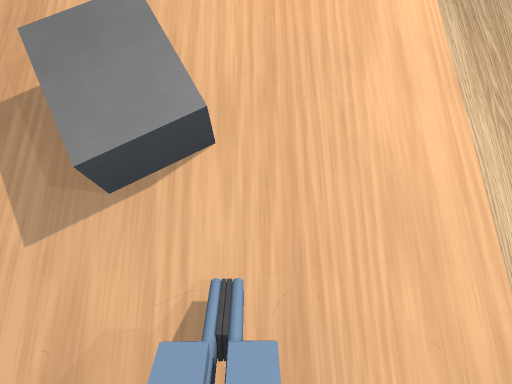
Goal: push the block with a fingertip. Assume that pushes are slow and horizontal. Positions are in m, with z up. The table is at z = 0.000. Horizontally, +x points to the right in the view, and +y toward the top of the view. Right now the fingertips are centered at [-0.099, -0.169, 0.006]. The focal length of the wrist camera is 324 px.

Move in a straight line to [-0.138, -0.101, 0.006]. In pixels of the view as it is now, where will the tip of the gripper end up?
[149, 142]

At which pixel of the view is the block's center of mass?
[122, 89]

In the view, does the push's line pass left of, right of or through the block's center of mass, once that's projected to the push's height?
Through it

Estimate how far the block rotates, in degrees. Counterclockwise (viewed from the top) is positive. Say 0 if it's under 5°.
0
